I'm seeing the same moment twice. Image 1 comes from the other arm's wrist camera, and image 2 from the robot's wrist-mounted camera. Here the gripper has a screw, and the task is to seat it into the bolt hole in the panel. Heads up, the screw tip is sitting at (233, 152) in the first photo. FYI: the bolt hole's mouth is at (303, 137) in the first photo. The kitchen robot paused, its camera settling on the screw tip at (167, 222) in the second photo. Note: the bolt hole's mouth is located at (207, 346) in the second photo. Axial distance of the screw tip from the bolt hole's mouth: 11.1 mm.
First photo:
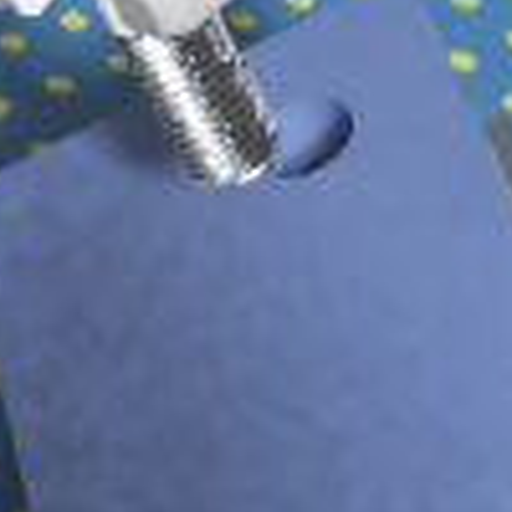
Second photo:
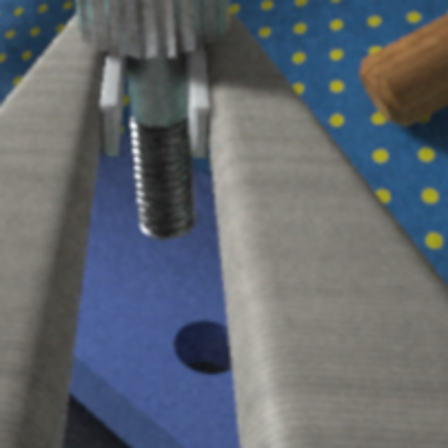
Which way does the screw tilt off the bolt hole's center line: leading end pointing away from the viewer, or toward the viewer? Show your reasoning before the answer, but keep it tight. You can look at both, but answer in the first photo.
If it were straight, the screw would be seen about 49° from end-on
It's seen about 47° from end-on
Its tail end leans 49 - 47 = 2° toward the viewer, so its leading end points away from the viewer
Answer: away
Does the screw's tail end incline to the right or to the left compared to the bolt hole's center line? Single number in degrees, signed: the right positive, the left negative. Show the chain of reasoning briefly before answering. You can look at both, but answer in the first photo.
Leading end at (233, 152)
10 mm back along its center line: (190, 68)
If it were straight, that would be at (179, 70)
The difference has a component of 10.1 px to the right
At about 13.07 px/mm, that's 10.1 / 13.07 = 0.8 mm
Its tail end leans asin(0.8 / 10) = 5° that way, so its leading end points to the left
Answer: 5
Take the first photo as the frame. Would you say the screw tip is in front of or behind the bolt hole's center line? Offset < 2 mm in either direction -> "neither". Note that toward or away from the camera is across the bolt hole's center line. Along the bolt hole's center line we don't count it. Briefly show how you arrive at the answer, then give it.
The first photo: leading end at (233, 152), bolt hole at (303, 137)
The second photo: leading end at (167, 222), bolt hole at (207, 346)
Let g be the gap along the axis, d the offset away from the first photo's camera, and s the offset to the right in the first photo
s ≈ -5.3 mm
In the first photo it looks 1.7 mm out along the axis: 0.75 g + 0.66 d + 0.01 s = 1.7
In the second photo it looks 14.5 mm out along the axis: 0.73 g - 0.33 d - 0.61 s = 14.5
Solving: g = 11.0 mm, d = -9.8 mm
Answer: in front
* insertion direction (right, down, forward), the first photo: [0.54, 0.67, 0.51]
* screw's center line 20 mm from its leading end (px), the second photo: (158, 94)
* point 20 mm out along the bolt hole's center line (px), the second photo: (212, 212)
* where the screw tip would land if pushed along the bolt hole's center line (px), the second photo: (166, 290)
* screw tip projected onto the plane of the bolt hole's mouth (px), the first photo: (291, 239)
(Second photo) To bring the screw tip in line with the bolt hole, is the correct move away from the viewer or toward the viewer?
toward
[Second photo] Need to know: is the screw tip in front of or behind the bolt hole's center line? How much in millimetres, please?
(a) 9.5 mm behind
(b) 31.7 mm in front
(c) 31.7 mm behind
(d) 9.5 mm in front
a
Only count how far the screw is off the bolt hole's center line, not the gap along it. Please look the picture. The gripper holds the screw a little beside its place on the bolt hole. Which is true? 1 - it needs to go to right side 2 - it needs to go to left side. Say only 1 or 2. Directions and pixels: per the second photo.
1
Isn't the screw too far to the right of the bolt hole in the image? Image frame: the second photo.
No
